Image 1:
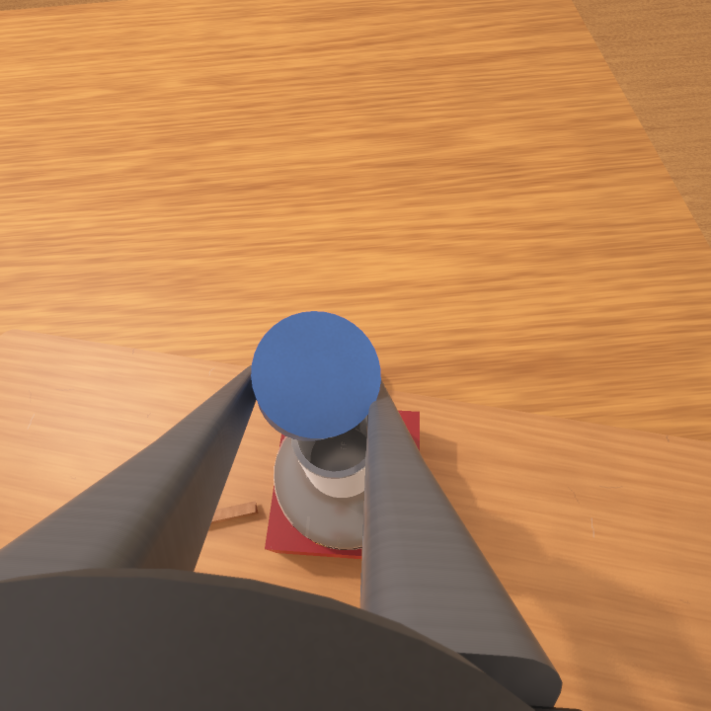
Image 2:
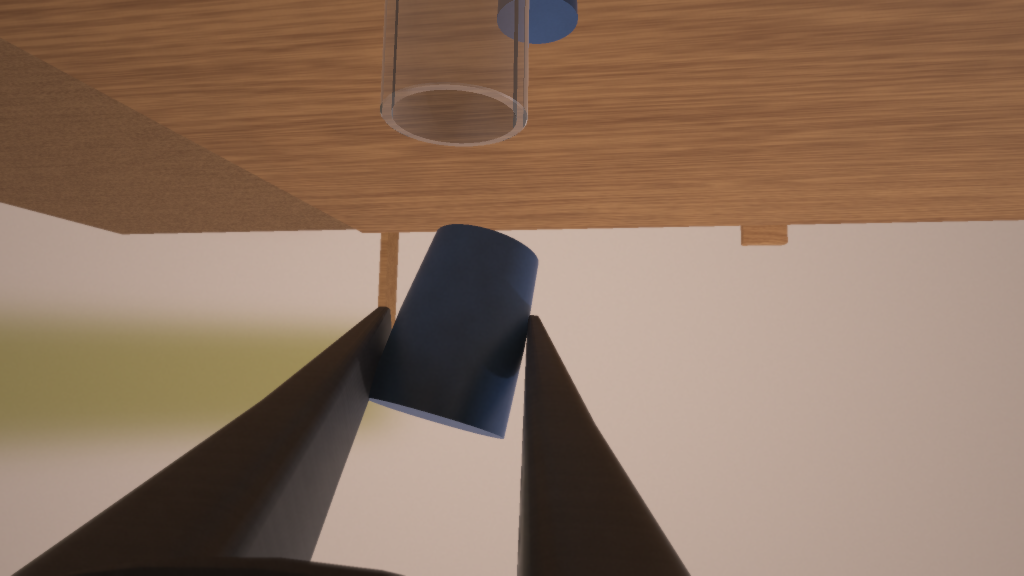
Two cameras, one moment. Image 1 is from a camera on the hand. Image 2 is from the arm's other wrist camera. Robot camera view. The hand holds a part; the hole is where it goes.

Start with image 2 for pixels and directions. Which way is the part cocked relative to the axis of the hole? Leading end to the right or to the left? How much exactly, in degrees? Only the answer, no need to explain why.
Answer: 15 degrees right
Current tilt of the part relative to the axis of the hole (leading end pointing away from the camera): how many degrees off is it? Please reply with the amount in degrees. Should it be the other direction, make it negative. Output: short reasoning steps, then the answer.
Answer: If it were straight, the part would be seen about 79° from end-on
It's seen about 69° from end-on
Its rear end leans 79 - 69 = 10° nearer to the camera, so its leading end points further from the camera
=> 10
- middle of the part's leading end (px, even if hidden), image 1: [302, 399]
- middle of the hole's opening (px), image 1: [335, 431]
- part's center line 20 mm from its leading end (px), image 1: [308, 389]
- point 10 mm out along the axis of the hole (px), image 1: [334, 424]
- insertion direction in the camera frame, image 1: [0.04, 0.45, 0.89]
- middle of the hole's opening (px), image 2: [454, 119]
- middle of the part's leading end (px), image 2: [487, 249]
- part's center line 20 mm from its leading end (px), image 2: [463, 324]
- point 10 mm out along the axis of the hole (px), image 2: [453, 157]
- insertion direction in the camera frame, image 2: [0.02, -0.99, 0.11]
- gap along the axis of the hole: 33.9 mm
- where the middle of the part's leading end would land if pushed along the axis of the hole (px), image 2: [489, 120]
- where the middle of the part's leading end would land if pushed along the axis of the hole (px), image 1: [314, 429]
